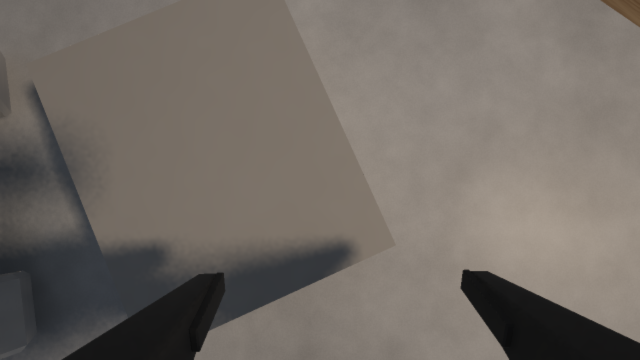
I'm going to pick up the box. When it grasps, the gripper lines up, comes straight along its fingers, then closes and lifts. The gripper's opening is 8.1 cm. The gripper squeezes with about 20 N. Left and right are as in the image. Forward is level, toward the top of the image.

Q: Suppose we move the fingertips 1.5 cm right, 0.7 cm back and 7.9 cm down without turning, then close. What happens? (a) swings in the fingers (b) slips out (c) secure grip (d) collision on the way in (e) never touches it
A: d
